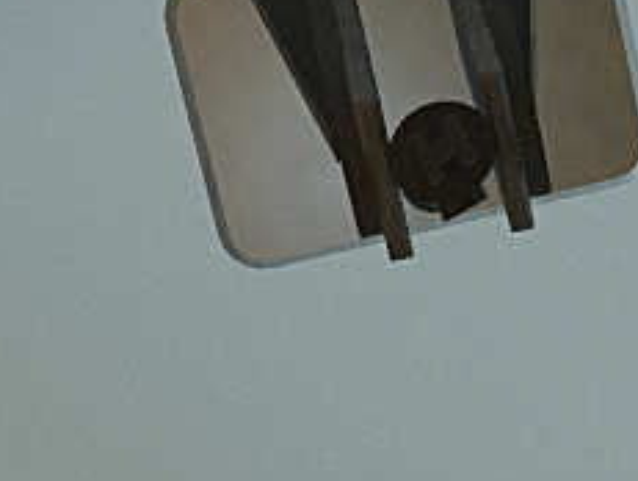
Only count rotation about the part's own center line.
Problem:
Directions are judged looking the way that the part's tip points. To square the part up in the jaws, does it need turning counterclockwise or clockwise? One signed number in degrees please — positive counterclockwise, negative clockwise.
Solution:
16
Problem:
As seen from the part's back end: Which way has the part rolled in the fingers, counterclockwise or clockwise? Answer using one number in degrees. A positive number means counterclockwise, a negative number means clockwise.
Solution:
-16
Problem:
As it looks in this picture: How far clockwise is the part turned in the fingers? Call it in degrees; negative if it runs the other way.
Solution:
-16
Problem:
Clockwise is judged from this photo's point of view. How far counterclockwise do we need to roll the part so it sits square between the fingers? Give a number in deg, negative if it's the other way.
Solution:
-16
